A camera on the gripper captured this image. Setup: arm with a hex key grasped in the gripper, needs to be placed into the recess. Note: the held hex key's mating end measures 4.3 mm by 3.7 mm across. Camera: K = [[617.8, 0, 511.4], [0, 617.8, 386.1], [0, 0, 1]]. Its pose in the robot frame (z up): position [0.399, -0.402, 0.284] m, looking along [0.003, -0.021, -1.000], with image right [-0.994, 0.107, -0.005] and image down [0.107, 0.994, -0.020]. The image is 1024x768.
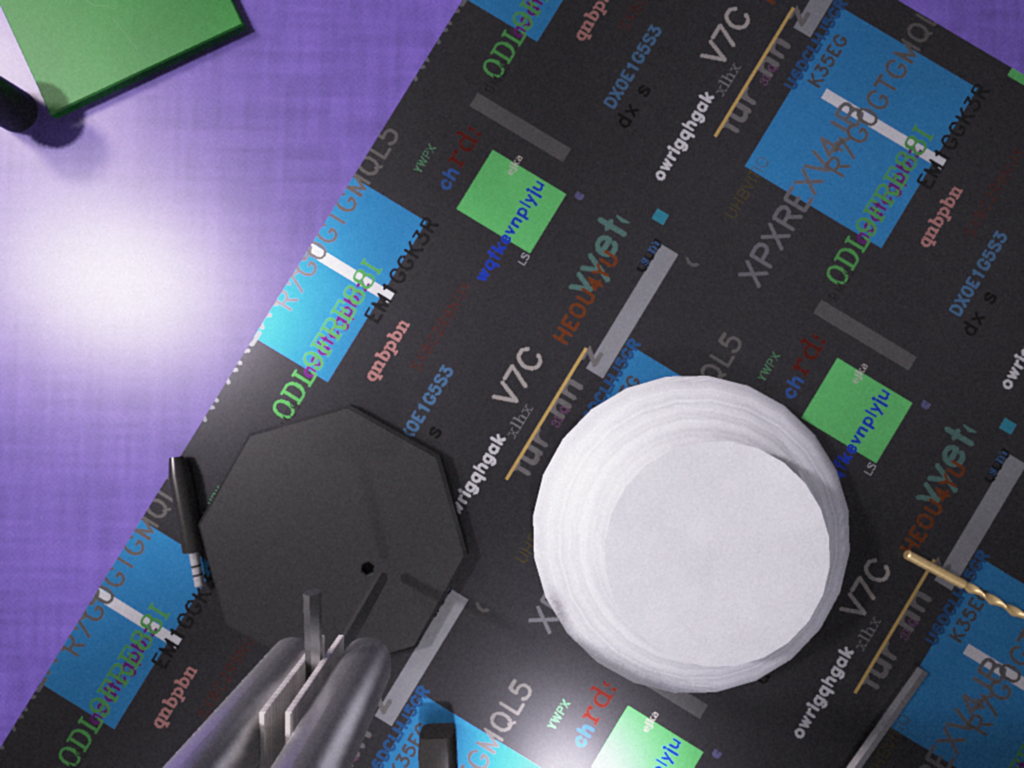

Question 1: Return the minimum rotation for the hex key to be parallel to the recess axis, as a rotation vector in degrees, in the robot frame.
[6, -1, 0]
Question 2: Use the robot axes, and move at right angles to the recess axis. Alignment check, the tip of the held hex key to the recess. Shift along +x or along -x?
+x
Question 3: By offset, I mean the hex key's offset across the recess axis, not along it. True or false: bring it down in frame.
False
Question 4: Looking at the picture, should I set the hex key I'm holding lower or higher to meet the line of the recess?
higher
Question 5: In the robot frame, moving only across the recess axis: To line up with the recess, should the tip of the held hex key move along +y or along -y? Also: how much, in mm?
1.5 mm -y
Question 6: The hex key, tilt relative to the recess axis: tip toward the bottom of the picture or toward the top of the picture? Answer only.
up
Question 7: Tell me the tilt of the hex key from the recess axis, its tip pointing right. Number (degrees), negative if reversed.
0
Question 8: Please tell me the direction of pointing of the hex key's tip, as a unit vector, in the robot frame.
[-0.02, -0.10, -0.99]
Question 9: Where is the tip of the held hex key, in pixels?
(382, 577)
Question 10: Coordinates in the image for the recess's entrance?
(367, 568)
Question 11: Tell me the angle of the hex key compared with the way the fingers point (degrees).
5
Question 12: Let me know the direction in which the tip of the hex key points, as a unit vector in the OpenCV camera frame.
[0.01, -0.08, 1.00]
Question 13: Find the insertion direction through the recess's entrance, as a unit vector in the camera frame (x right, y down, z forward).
[0.00, 0.02, 1.00]
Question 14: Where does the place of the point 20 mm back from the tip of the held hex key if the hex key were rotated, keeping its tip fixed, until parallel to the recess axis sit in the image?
(369, 594)
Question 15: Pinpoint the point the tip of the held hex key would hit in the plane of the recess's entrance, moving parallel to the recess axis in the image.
(387, 570)
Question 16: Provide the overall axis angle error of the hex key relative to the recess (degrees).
6
